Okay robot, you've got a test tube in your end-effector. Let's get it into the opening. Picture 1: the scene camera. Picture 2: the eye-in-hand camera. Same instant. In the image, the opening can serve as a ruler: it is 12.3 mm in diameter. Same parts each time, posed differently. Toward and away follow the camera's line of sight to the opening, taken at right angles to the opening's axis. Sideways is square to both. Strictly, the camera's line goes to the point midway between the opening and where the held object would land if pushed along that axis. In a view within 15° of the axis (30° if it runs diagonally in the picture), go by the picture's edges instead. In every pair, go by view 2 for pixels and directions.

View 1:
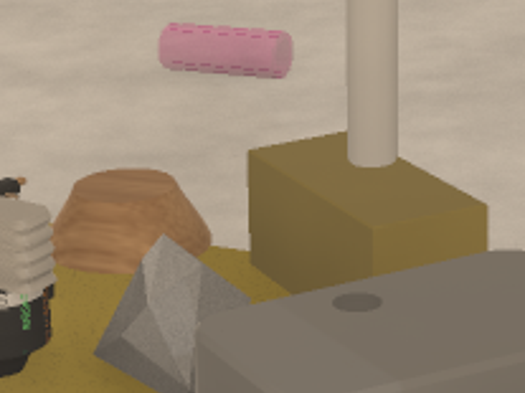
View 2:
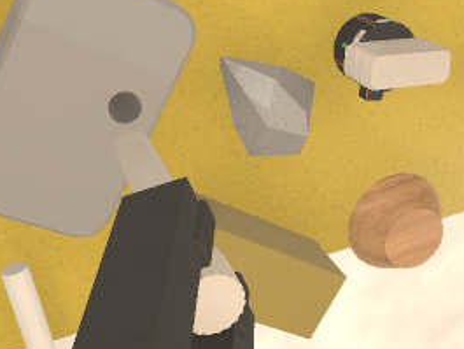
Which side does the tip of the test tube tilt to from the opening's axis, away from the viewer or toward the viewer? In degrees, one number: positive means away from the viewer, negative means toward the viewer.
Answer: 0
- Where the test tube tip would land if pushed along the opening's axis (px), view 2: (115, 112)
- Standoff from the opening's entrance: 37.0 mm

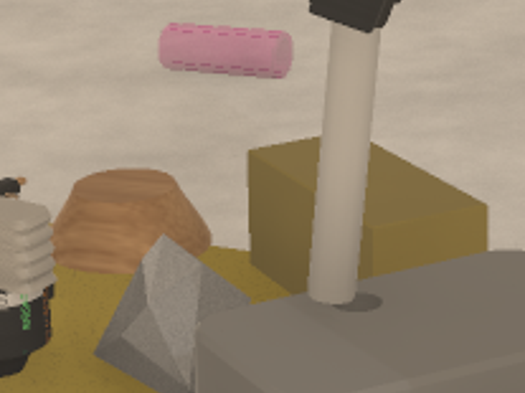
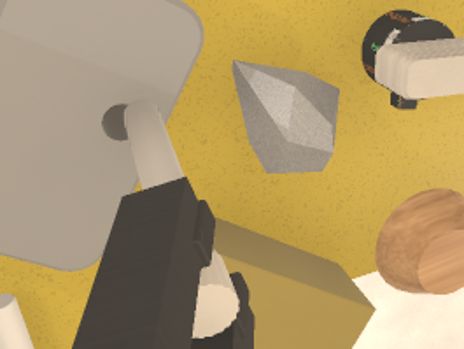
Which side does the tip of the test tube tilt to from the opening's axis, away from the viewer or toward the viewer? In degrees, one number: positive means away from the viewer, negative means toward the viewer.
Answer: -6
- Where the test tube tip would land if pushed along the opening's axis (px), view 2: (140, 114)
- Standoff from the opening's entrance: 0.8 mm

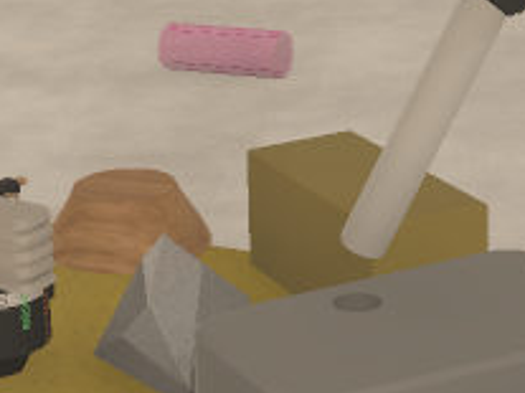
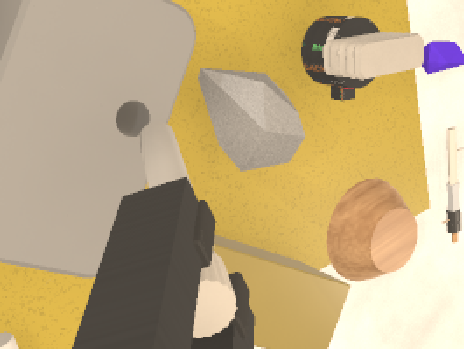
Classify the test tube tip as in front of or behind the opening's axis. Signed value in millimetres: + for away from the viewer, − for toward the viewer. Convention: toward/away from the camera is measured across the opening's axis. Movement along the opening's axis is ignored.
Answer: 3.6
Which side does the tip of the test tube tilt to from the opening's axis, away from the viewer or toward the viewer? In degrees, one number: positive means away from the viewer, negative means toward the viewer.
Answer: 16
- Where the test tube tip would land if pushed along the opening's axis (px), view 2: (139, 131)
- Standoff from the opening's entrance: 12.7 mm

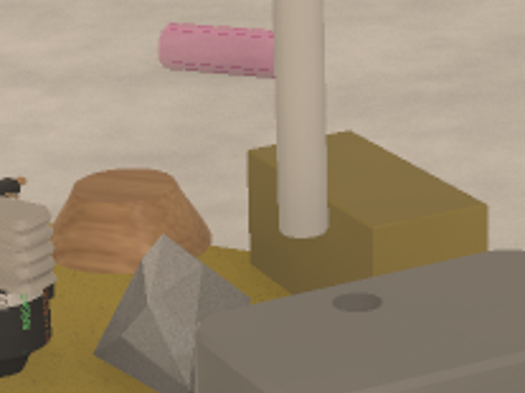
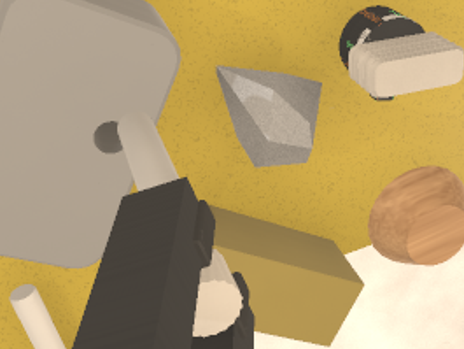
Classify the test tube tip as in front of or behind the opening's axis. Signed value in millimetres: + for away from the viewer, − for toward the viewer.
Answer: -11.0
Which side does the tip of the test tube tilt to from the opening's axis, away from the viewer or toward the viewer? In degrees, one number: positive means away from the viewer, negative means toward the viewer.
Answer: -2
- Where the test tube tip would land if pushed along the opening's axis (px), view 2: (127, 102)
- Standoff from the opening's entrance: 21.5 mm

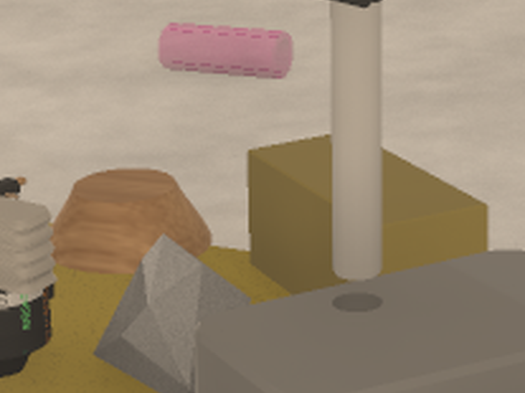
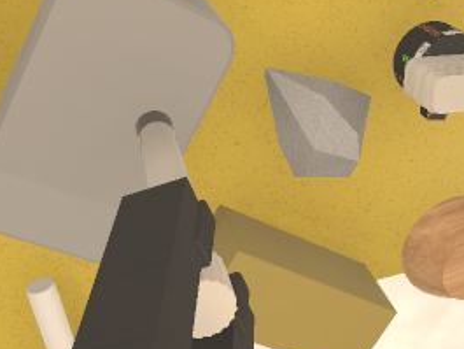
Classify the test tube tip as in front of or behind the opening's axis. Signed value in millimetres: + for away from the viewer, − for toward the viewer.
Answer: 0.0
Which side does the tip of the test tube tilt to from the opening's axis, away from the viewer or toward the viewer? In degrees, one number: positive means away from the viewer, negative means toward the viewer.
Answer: 0
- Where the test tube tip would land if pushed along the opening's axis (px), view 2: (154, 128)
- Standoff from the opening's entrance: 8.0 mm
